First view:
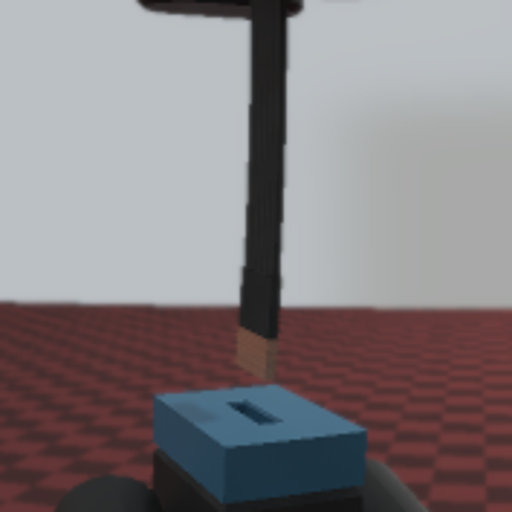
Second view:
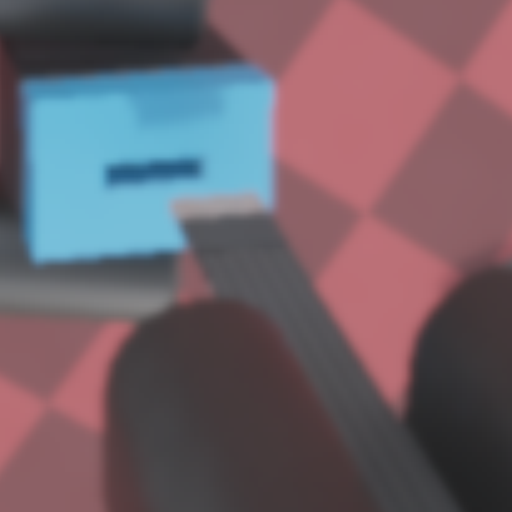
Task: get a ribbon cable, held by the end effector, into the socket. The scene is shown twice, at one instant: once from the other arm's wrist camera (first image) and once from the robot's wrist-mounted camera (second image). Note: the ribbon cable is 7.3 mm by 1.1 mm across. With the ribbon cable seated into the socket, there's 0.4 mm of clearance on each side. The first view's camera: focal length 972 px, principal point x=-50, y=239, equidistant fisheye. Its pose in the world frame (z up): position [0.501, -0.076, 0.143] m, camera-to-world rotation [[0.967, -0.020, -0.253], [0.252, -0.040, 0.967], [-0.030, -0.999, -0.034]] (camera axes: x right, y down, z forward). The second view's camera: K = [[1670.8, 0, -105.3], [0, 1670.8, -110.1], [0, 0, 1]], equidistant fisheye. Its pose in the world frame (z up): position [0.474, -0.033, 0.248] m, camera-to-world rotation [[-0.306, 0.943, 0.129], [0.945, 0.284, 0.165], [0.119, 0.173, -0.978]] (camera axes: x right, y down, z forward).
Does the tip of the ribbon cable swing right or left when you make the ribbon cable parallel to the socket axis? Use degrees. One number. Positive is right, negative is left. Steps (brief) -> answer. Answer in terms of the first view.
Tip at x=254, y=372
30 mm back along its center line: x=267, y=64
If it were straight, that would be at x=251, y=64
The difference has a component of 16.9 px right
At about 10.22 px/mm, that's 16.9 / 10.22 = 1.7 mm
Its tail end leans asin(1.7 / 30) = 3° that way, so its tip points left
So: 3
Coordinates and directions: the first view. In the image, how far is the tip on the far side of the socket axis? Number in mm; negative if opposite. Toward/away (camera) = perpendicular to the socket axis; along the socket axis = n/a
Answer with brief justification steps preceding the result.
The first view: tip at x=254, y=372, socket at x=253, y=412
The second view: tip at x=213, y=201, socket at x=154, y=172
Let g be the gap along the axis, d the offset away from the first view's camera, and s the offset to the right in the first view
s ≈ 0.0 mm
In the first view it looks 4.0 mm out along the axis: 0.97 g + 0.25 d = 4.0
In the second view it looks 4.7 mm out along the axis: 0.4 g + 0.76 d + 0.51 s = 4.7
Solving: g = 2.9 mm, d = 4.6 mm
So: 4.6
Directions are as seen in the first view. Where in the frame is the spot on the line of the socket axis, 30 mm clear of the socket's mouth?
x=252, y=90
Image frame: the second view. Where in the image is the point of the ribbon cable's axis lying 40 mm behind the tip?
x=360, y=458
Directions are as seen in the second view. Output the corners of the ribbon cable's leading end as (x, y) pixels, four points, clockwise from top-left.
x=169, y=198, x=257, y=191, x=256, y=203, x=169, y=210
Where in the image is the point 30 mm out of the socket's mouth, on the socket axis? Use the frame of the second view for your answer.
x=258, y=322
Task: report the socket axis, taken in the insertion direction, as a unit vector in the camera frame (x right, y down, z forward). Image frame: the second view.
[-0.08, -0.17, 0.98]
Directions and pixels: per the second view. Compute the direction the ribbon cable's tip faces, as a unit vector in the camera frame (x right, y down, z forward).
[-0.05, -0.22, 0.98]
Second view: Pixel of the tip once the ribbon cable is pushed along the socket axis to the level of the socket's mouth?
x=204, y=189
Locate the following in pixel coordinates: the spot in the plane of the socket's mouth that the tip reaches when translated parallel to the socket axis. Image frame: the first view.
x=253, y=400
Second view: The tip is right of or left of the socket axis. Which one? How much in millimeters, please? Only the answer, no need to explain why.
Right, 4.3 mm
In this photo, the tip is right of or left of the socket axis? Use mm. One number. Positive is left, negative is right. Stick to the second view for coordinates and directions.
-4.3
